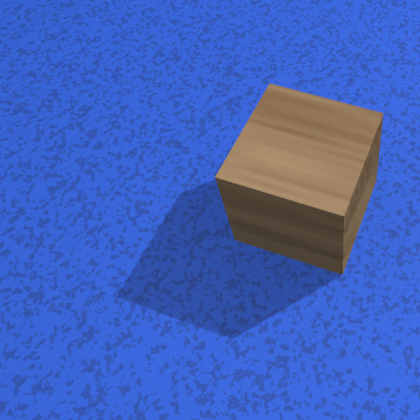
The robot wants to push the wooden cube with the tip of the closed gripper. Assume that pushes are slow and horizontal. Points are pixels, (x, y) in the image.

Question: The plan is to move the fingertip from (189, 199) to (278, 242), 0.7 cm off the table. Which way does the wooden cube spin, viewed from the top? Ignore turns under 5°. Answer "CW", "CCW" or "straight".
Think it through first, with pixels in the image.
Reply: In the image, it goes mostly right.
The center of mass is at (306, 179). Projected to the push's height, it's at (307, 198).
The push's line passes below the center of mass.
Pushing right, below the center of mass, turns it counterclockwise.
Answer: CCW
